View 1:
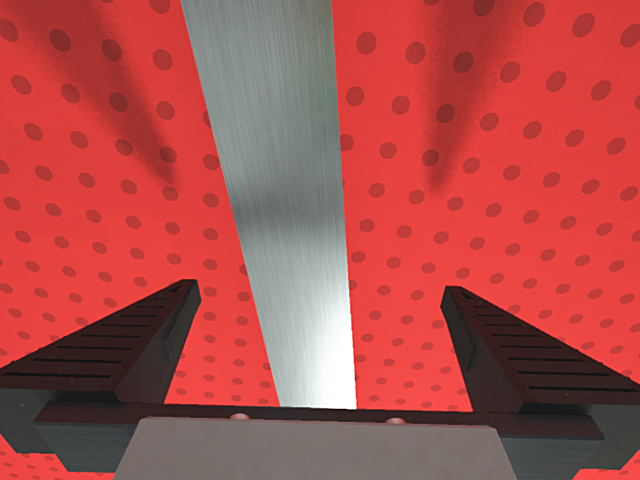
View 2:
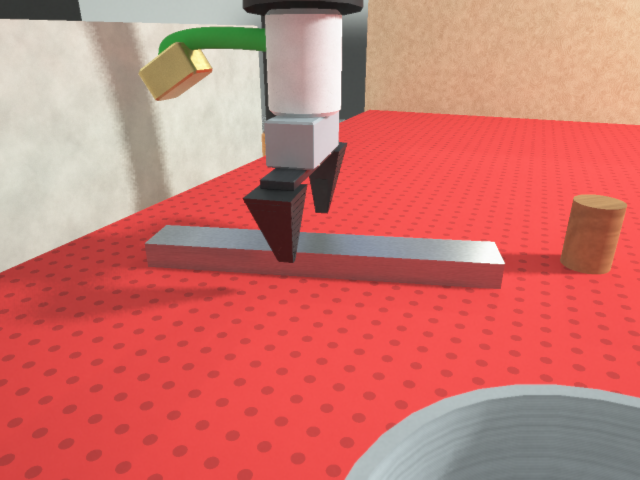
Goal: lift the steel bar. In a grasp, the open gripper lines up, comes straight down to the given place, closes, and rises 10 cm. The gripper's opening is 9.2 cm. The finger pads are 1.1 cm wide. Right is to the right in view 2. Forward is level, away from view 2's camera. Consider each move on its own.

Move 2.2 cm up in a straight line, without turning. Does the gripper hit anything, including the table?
No

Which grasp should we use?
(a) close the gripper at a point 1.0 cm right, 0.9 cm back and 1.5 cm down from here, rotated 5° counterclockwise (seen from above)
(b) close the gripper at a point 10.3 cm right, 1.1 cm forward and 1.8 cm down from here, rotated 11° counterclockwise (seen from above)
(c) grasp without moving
(a)

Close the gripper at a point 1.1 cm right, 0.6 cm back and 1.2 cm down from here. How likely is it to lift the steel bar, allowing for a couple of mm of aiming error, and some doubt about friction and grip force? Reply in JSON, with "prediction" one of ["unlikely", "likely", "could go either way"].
{"prediction": "could go either way"}

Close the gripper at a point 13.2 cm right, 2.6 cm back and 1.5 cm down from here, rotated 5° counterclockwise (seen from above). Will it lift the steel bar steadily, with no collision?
No.

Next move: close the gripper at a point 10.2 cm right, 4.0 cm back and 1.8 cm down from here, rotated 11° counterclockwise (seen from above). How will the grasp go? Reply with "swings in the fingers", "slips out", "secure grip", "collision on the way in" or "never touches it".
swings in the fingers
